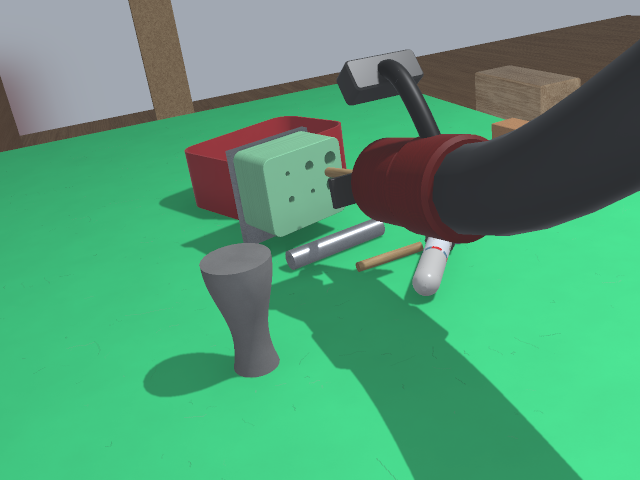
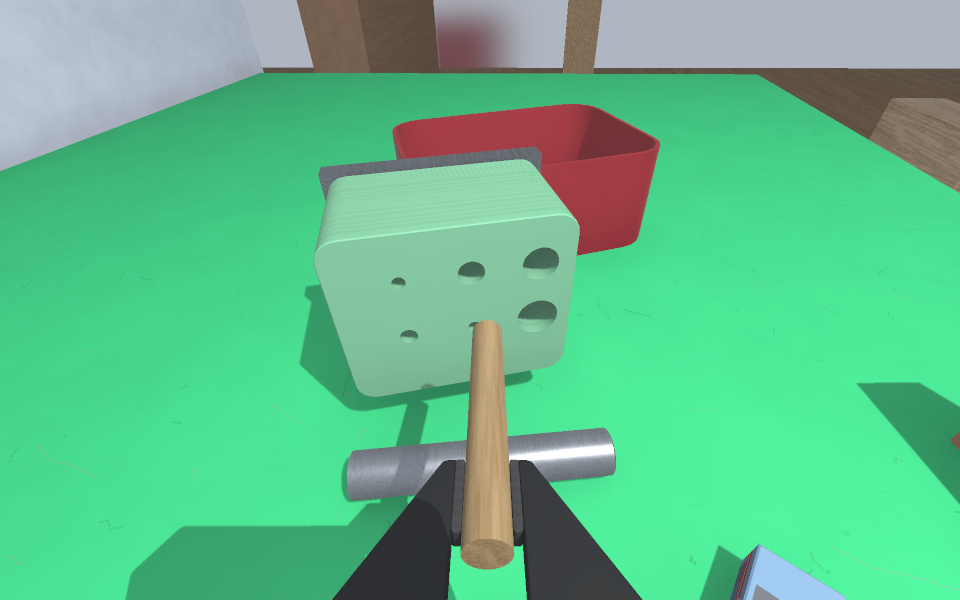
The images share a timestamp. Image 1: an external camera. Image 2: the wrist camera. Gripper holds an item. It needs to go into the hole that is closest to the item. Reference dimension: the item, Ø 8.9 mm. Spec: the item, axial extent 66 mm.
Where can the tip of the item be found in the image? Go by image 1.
(328, 172)

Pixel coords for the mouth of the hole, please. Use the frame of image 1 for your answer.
(309, 165)

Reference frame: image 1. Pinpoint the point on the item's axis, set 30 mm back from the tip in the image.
(343, 173)

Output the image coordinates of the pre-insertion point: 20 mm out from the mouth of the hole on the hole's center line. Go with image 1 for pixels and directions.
(322, 169)

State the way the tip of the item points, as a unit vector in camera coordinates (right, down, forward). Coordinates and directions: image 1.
[-0.43, -0.14, 0.89]

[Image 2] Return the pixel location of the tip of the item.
(487, 332)

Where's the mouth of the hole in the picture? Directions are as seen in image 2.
(471, 273)

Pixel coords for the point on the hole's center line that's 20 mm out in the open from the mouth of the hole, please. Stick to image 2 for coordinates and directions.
(482, 308)

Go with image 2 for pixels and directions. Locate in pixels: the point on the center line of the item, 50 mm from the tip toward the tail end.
(487, 473)

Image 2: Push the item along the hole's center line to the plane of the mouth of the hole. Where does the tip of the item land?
(470, 275)

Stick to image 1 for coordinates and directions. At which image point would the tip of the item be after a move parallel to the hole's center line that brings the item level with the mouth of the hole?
(309, 166)

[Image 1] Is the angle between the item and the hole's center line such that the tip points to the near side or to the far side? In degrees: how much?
Far side, 15 degrees

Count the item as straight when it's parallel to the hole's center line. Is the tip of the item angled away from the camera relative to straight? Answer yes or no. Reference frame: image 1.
yes

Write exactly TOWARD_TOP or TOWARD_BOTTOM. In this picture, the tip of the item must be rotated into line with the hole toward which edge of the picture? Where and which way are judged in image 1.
TOWARD_TOP

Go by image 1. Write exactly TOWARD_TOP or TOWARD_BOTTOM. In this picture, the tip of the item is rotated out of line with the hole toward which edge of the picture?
TOWARD_BOTTOM

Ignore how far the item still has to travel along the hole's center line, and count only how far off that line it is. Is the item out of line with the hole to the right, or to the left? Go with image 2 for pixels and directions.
left

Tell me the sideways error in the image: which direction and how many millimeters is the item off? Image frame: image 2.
Left, 1 mm
